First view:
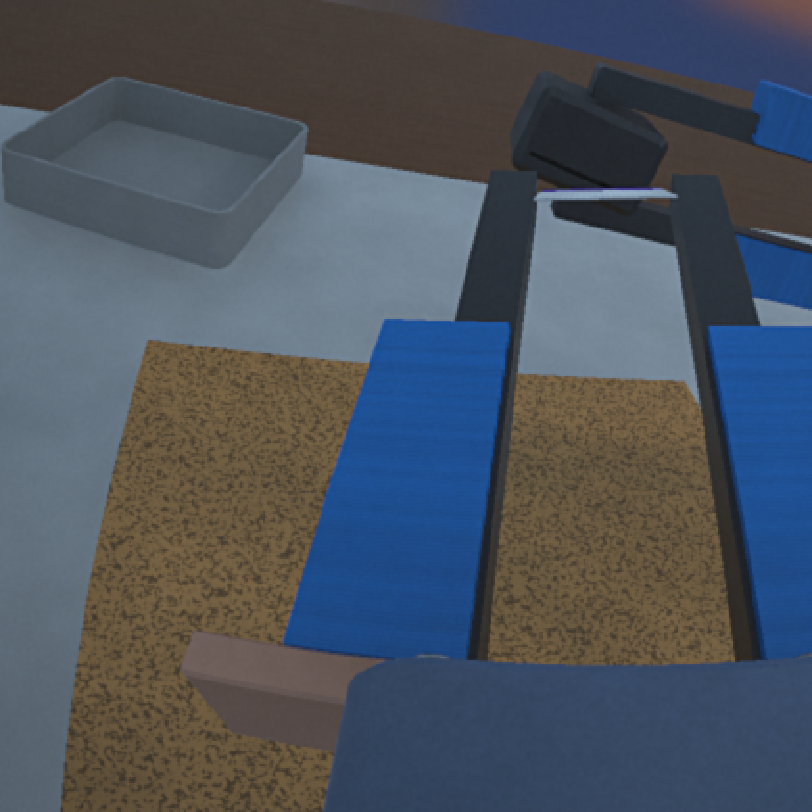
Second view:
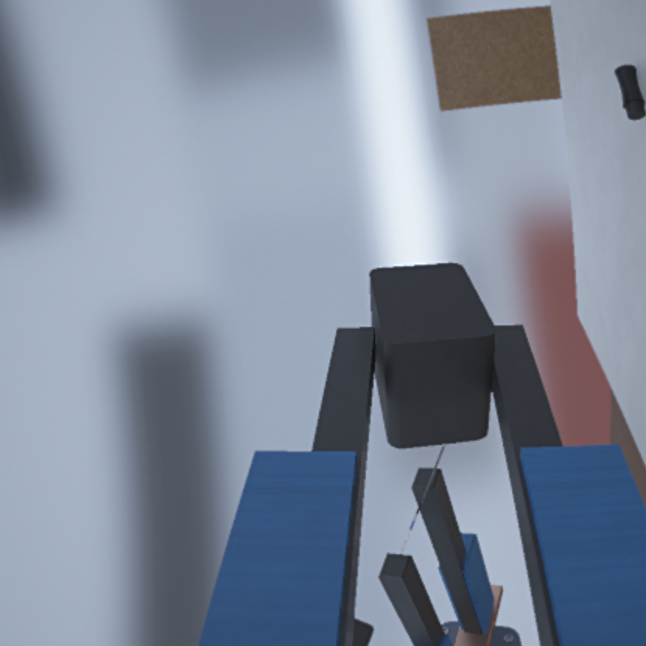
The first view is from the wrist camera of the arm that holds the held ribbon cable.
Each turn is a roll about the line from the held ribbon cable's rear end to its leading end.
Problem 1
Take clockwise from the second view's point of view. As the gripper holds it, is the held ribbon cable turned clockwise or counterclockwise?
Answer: Clockwise
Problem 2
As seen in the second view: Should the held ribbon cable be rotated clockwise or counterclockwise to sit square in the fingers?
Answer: Counterclockwise
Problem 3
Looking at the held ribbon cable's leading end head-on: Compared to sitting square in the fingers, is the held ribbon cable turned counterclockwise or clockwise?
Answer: Clockwise
